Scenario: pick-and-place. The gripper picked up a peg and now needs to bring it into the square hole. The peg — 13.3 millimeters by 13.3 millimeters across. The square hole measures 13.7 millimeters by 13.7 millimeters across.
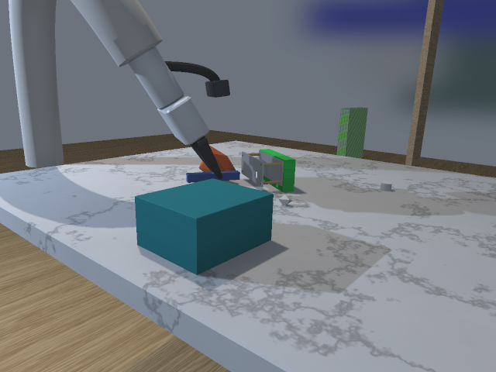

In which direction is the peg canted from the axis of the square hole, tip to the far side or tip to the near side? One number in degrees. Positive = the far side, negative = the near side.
-0.2
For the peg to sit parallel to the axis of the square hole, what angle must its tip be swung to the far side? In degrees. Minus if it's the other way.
0.2
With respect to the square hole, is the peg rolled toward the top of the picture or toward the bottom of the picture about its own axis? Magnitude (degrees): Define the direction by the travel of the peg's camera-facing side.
Hard to tell from this view: probably between 17.0° up and 42.0° down. A closer look or another angle would help.
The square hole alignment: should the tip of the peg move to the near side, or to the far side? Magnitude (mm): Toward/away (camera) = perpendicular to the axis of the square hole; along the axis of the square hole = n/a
Can't tell exactly from this view: probably between 15.0 mm to the near side and 4.0 mm to the far side. A closer look or another angle would help.
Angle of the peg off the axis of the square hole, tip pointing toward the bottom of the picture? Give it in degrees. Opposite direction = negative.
0.0
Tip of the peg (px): (238, 175)
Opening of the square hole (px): (255, 174)
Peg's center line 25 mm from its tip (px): (224, 175)
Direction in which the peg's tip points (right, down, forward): [0.94, -0.06, 0.34]
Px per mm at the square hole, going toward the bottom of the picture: 0.6
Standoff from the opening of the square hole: 30.4 mm
